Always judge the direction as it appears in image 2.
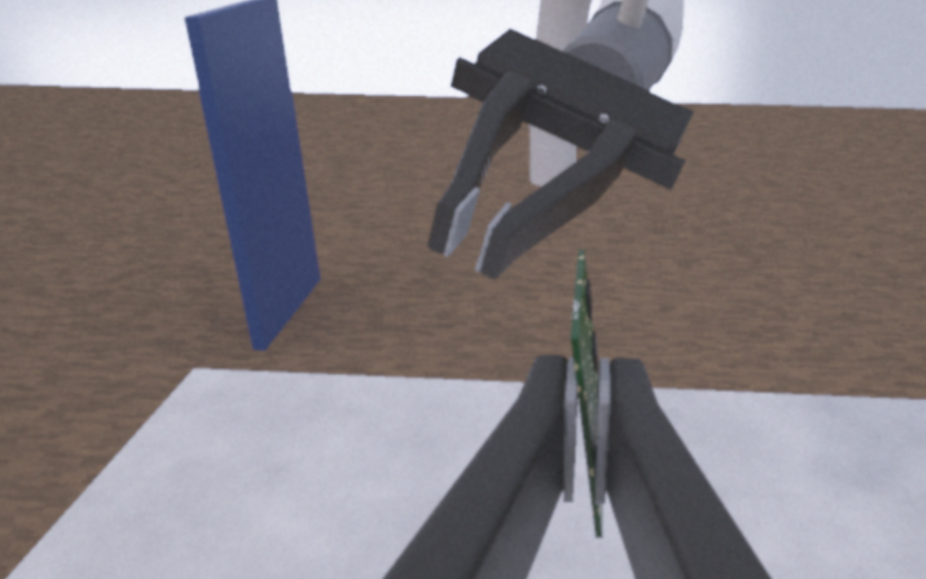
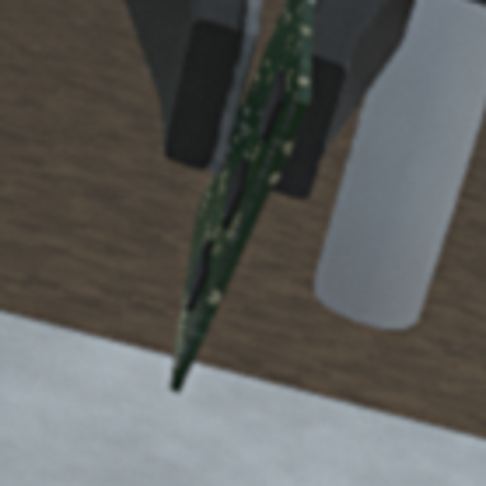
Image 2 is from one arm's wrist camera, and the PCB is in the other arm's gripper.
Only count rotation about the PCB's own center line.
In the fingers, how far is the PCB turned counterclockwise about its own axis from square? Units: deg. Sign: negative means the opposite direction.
-8
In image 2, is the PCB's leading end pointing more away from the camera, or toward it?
toward
